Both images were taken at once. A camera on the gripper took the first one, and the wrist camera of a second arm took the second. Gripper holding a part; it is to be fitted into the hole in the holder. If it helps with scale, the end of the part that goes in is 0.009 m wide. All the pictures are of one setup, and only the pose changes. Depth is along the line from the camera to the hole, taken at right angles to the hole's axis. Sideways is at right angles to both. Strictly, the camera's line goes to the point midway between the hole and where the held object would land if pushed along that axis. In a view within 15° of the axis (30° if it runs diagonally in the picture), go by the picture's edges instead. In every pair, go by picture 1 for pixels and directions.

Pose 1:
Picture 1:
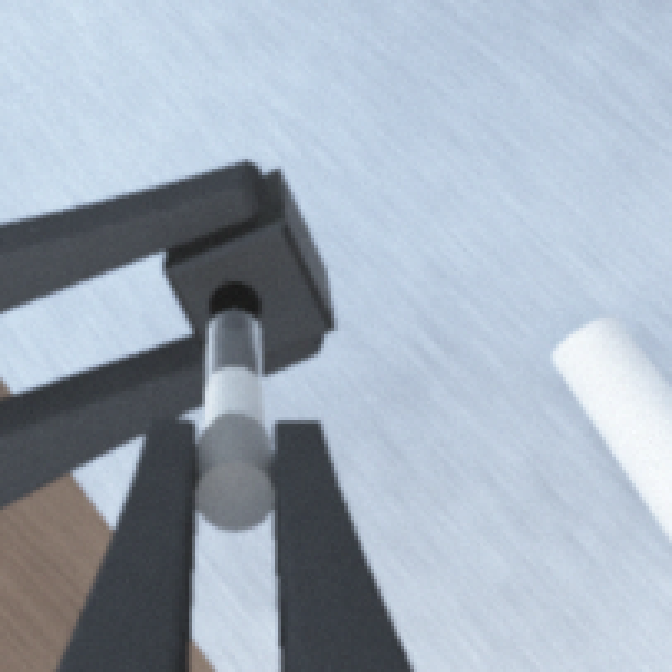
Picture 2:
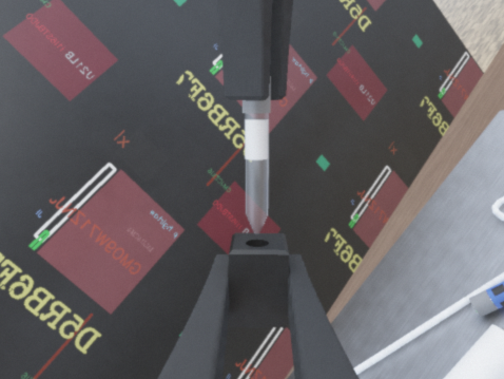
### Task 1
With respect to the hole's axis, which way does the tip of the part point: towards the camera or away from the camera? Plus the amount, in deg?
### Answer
0°
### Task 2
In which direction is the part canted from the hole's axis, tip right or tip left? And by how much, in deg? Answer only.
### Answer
0°
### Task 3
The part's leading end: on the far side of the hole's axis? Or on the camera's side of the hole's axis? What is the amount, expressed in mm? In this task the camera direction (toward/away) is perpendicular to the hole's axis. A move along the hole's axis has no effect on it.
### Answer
0.0 mm
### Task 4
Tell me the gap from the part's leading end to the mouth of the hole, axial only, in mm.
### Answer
4.4

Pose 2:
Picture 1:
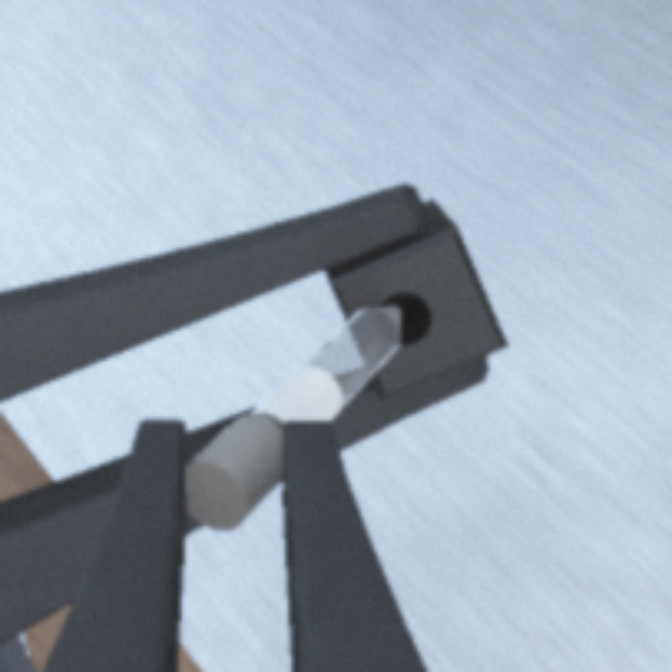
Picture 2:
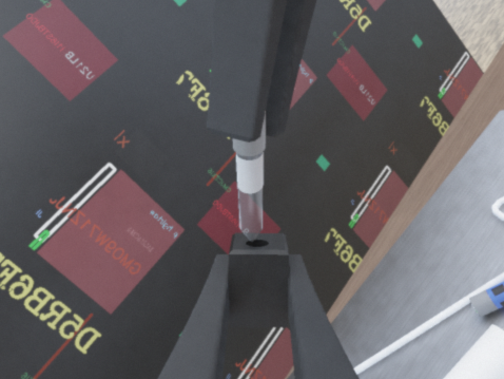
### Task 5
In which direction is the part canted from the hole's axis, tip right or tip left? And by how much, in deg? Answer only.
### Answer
32° right
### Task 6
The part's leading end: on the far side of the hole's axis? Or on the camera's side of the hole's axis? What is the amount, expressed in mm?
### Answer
2.3 mm to the camera's side
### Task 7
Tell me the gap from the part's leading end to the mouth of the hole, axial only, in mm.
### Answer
2.0
